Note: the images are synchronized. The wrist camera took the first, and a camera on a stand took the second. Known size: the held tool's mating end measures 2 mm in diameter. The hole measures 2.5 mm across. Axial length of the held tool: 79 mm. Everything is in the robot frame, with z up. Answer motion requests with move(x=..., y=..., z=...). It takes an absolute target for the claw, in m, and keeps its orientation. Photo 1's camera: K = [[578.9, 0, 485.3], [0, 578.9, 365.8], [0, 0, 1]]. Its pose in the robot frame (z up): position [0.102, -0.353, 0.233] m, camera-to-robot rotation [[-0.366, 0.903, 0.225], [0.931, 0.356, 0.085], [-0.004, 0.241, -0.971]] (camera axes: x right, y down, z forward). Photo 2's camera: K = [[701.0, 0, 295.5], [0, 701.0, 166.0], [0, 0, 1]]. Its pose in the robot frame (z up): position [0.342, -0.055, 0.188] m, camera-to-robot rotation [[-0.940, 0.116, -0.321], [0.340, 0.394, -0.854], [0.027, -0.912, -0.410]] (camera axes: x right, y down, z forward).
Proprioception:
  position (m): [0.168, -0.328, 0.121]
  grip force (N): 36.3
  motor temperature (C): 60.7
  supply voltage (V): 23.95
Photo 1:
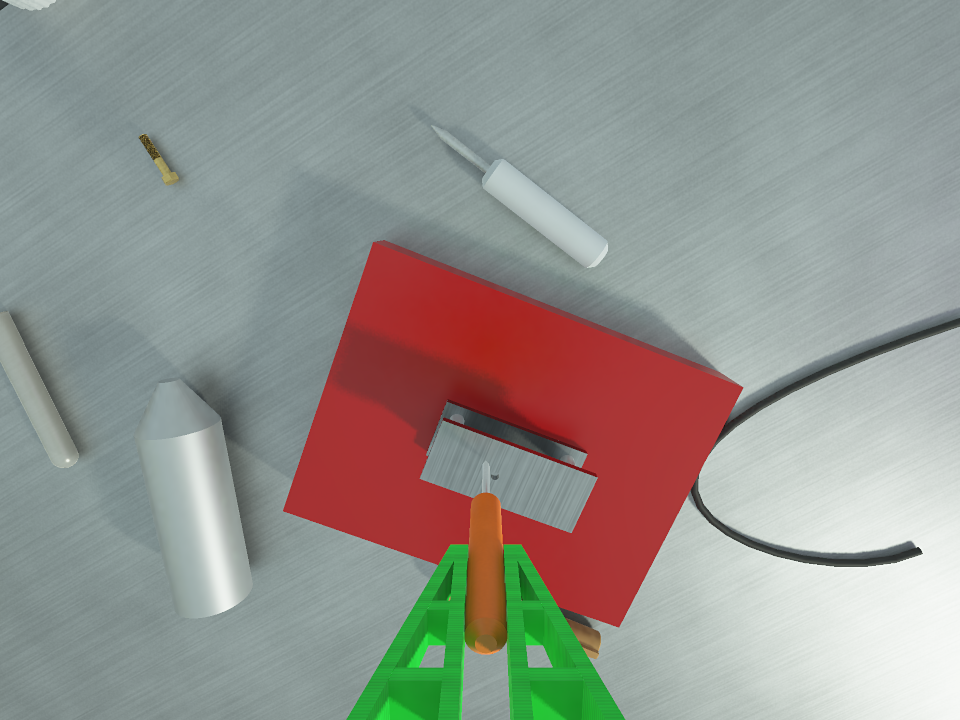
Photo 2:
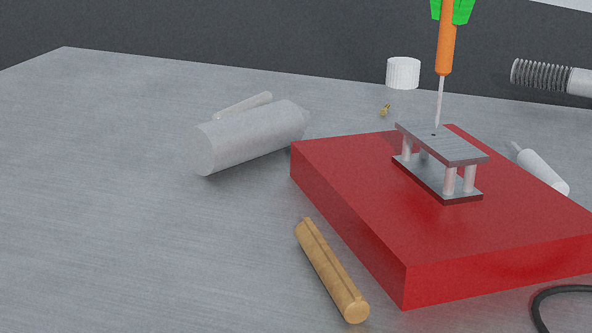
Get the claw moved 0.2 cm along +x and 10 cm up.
move(x=0.170, y=-0.328, z=0.221)
